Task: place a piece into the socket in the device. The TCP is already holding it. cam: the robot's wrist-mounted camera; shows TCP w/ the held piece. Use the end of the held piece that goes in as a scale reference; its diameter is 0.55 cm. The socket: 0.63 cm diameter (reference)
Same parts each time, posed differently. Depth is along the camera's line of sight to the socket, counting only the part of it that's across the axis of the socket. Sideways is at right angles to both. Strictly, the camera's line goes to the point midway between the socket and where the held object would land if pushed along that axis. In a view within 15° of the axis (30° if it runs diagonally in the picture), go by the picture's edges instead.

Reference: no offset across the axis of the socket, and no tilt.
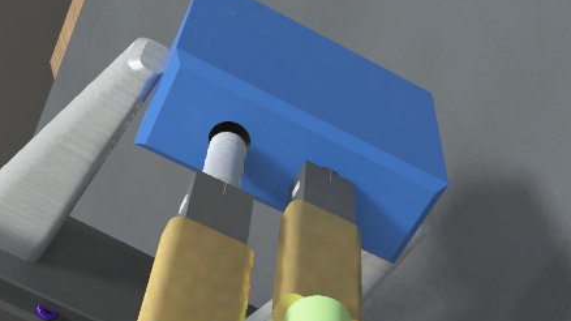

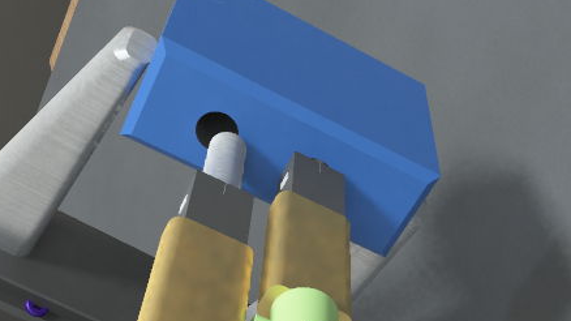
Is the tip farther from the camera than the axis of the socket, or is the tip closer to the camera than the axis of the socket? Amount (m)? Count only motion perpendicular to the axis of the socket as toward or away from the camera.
Farther, 0.0017 m
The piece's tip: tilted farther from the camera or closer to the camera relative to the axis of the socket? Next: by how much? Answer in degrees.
0 deg
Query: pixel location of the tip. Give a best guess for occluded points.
(228, 146)
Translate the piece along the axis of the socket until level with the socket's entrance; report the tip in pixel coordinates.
(228, 145)

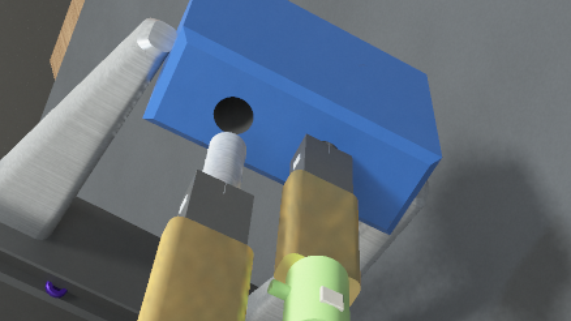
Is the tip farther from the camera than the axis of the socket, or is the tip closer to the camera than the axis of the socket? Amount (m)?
Closer, 0.0002 m
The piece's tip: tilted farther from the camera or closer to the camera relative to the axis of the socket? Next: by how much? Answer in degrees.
0 deg
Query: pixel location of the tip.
(228, 146)
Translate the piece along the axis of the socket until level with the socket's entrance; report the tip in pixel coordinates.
(234, 114)

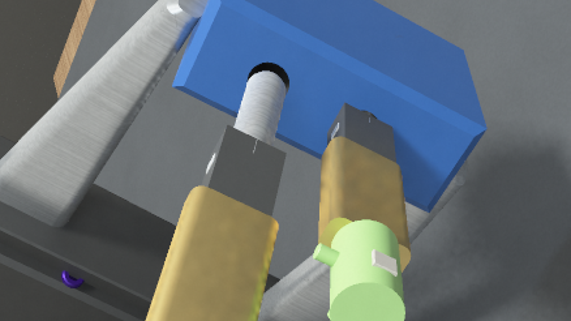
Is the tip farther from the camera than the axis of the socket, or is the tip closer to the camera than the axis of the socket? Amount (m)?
Closer, 0.0029 m
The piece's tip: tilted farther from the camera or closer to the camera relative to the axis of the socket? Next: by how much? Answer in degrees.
Closer, 13 deg
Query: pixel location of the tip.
(267, 85)
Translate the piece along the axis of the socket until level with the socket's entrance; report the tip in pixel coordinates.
(271, 64)

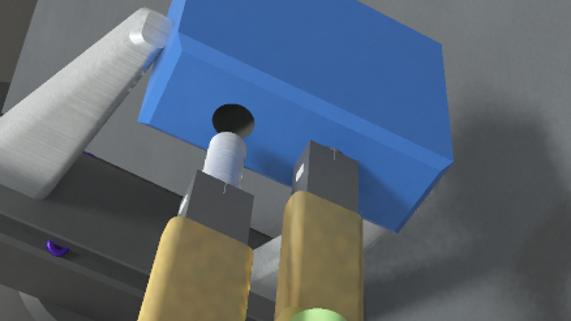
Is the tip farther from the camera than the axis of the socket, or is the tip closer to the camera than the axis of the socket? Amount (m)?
Farther, 0.0021 m
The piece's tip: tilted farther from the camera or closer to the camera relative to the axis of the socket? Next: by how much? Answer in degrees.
Farther, 10 deg
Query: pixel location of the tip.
(228, 146)
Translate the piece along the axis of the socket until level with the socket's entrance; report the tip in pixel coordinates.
(230, 133)

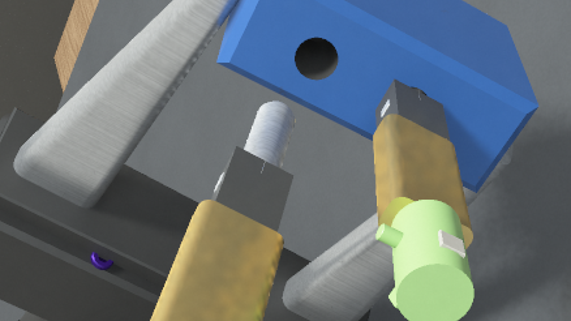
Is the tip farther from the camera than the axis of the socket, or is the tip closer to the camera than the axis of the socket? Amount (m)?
Farther, 0.0063 m
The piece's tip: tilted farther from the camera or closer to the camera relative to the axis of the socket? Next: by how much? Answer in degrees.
Closer, 6 deg
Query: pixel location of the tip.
(277, 115)
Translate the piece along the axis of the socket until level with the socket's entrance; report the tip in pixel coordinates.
(279, 97)

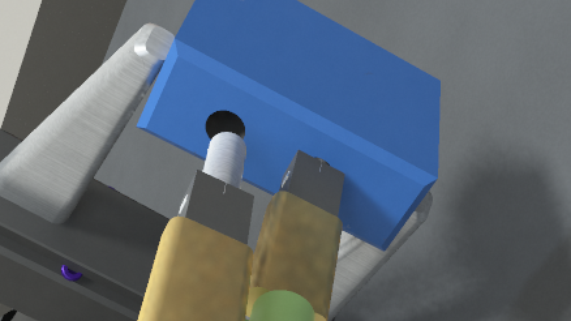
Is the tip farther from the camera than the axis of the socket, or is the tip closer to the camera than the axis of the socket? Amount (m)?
Closer, 0.0022 m
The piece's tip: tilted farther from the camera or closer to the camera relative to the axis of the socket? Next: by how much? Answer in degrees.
Farther, 5 deg
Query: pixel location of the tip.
(228, 146)
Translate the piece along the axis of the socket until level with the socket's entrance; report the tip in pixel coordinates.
(237, 120)

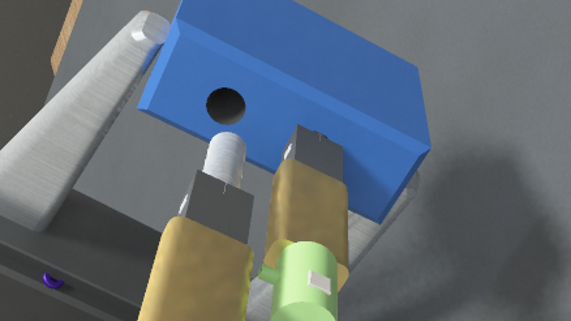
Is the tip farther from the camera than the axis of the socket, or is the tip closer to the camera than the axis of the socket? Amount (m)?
Closer, 0.0005 m
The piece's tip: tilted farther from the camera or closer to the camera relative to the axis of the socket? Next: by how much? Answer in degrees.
0 deg
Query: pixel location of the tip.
(228, 146)
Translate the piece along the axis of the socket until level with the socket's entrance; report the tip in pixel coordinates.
(236, 106)
